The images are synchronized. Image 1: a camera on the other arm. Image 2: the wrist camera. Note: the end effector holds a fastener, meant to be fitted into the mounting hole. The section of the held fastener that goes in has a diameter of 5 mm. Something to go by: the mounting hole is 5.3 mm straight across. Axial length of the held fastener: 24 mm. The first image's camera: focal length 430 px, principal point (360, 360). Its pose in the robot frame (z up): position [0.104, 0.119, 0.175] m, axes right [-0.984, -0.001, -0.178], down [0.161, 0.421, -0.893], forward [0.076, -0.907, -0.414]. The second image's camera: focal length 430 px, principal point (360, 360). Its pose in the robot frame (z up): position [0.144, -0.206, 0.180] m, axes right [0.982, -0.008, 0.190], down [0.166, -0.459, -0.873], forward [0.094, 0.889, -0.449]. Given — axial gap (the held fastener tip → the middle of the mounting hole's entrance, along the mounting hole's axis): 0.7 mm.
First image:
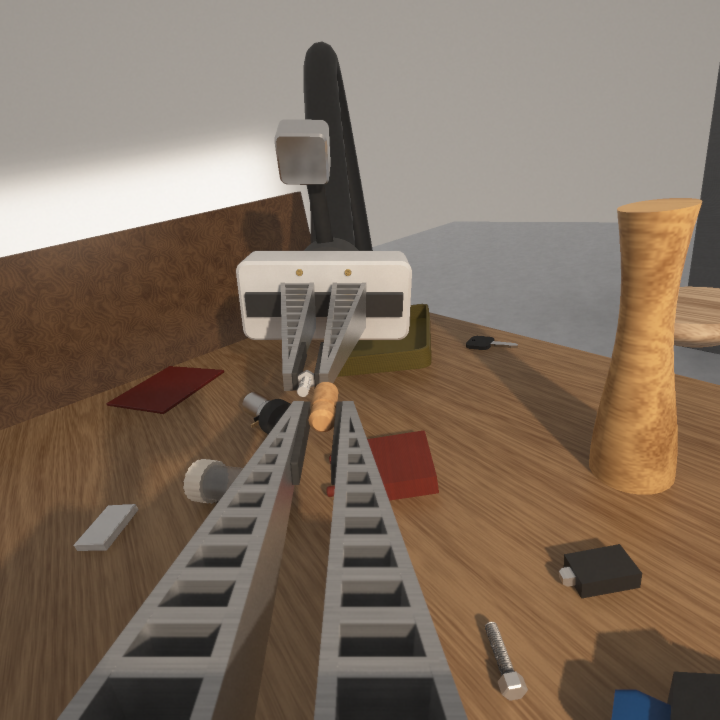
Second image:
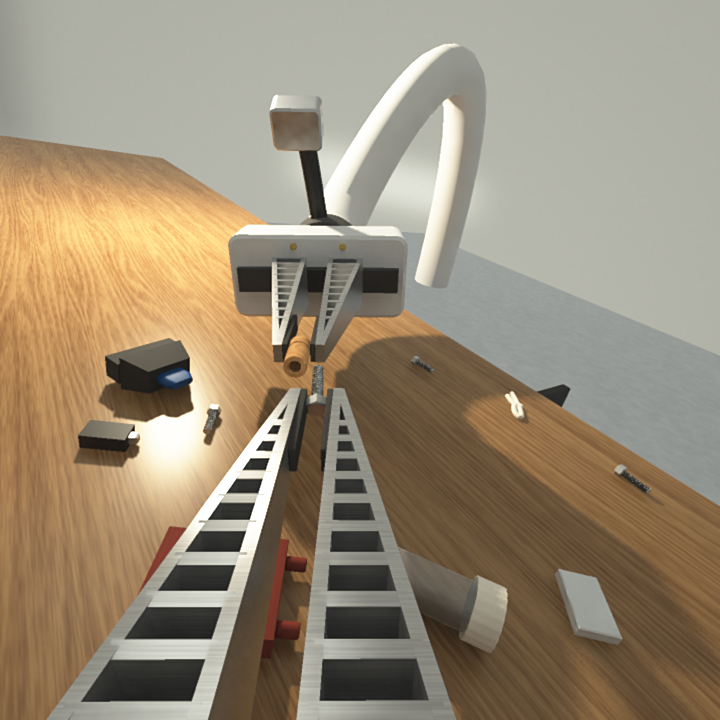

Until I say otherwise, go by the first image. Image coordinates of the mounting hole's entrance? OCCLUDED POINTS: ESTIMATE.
(326, 392)
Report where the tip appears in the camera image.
(302, 391)
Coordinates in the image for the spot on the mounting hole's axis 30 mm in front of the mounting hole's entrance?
(330, 361)
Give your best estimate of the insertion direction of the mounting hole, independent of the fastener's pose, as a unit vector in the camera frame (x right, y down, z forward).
[0.00, 0.43, -0.90]
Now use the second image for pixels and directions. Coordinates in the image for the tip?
(318, 368)
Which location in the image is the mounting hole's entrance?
(294, 367)
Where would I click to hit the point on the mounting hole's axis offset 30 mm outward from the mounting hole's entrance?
(284, 405)
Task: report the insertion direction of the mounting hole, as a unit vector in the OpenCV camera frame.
[-0.01, -0.45, 0.89]
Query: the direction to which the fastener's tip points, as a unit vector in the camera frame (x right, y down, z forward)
[-0.04, -0.65, 0.76]
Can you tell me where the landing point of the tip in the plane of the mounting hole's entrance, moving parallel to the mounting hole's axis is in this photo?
(318, 368)
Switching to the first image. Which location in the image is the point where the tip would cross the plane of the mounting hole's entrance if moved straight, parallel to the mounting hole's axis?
(302, 392)
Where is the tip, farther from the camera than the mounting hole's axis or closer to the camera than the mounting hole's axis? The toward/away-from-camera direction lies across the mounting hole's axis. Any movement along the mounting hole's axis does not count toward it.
Farther
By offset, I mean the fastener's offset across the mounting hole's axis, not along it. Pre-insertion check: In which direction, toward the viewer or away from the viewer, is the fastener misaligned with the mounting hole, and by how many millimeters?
Away from the viewer, 2 mm
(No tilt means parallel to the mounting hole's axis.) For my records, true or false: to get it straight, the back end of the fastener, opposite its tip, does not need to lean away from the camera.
True
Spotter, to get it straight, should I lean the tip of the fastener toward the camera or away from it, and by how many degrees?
Away from the camera, 14°
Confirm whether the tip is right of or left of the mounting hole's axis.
Left
